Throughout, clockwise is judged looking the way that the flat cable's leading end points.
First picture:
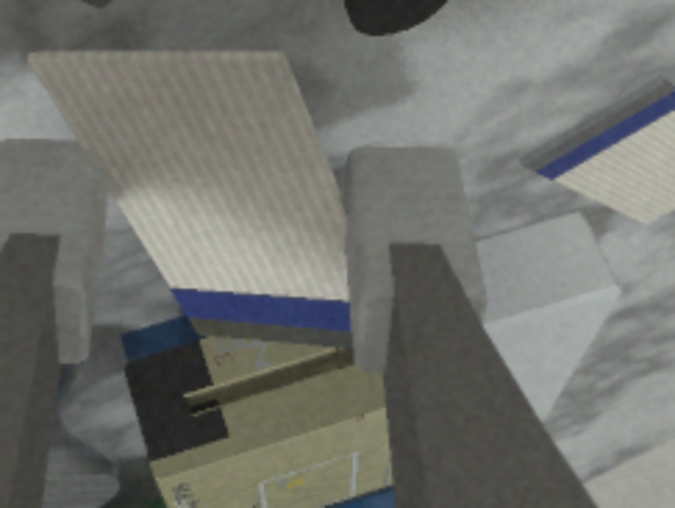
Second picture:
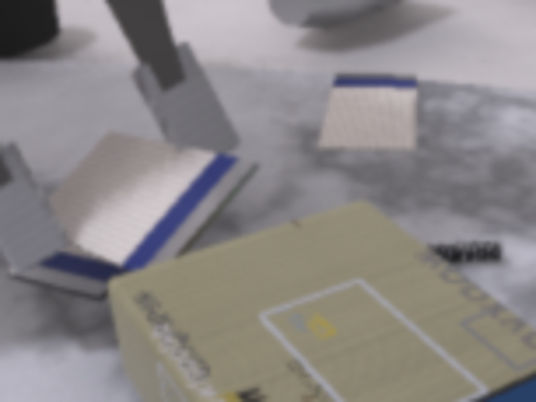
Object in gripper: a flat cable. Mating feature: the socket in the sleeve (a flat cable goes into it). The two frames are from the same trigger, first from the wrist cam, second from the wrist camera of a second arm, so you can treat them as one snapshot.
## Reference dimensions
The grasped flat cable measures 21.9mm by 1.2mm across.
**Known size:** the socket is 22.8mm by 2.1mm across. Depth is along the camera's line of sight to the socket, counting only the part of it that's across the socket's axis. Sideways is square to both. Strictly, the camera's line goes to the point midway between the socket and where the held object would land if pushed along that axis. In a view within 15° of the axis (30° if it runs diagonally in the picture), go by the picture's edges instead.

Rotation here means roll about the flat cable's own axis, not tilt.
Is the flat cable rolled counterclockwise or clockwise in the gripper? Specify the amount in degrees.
Clockwise, 13°
